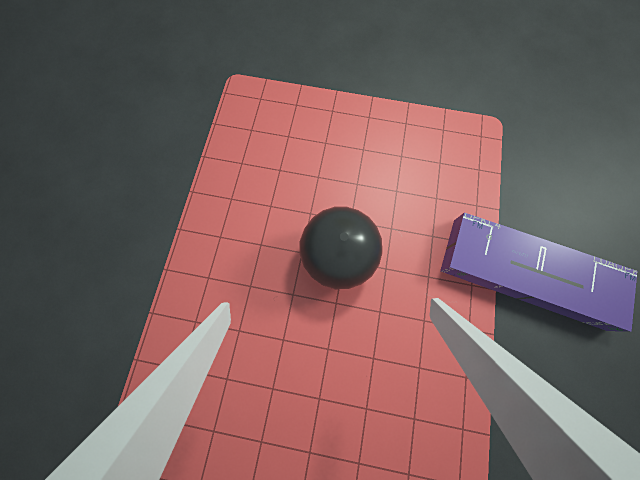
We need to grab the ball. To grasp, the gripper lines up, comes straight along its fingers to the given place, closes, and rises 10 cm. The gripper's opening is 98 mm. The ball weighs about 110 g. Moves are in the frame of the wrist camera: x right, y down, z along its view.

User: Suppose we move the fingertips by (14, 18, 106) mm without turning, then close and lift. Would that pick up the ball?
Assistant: No
